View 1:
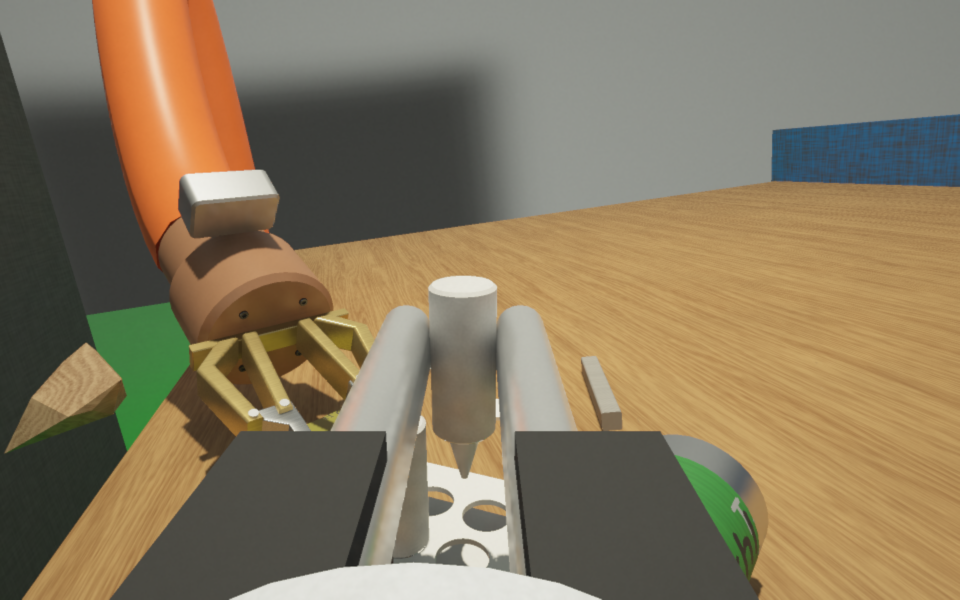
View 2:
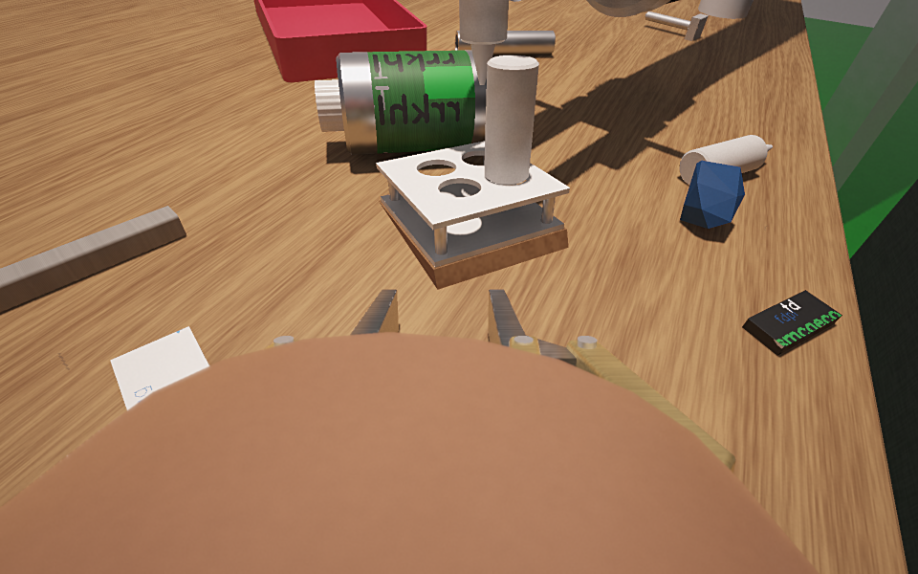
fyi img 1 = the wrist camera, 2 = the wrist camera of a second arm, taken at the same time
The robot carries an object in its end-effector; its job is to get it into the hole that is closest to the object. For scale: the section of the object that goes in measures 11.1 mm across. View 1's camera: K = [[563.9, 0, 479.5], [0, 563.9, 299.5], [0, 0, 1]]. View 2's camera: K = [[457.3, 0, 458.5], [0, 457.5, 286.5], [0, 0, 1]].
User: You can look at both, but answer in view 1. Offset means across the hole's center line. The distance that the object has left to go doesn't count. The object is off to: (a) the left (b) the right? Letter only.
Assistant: b
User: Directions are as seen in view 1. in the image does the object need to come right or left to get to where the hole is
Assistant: left
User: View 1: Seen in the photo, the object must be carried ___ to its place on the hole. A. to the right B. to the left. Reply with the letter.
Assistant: B
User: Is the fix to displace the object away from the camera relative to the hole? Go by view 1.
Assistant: Yes
